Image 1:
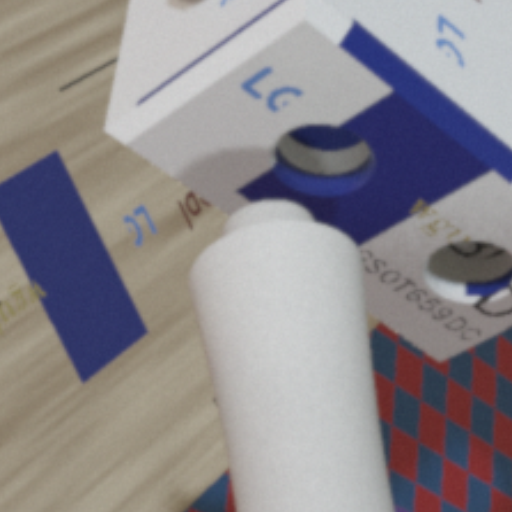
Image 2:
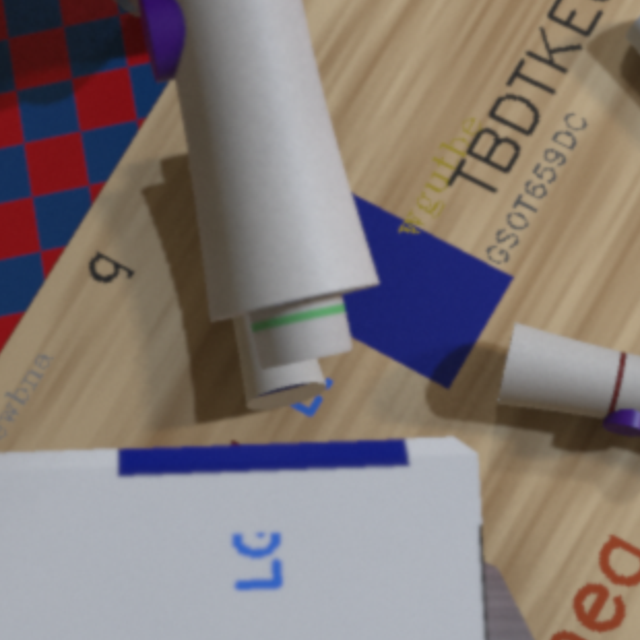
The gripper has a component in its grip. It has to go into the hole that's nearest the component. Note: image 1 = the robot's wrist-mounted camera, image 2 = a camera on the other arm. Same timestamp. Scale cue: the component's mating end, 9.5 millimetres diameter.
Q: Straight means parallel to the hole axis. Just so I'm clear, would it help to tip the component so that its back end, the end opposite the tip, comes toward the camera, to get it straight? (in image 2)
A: No
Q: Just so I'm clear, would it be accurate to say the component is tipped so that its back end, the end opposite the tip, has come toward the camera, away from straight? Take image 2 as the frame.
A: Yes
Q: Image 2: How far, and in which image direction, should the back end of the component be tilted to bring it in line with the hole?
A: 10° to the right
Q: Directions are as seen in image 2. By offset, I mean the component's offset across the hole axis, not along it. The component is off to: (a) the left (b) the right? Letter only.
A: b
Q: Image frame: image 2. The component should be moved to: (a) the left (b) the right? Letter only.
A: a
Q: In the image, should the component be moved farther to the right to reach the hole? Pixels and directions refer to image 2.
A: No
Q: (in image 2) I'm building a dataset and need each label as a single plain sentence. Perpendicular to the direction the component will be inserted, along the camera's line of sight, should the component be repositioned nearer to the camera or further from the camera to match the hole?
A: It should be repositioned nearer to the camera.
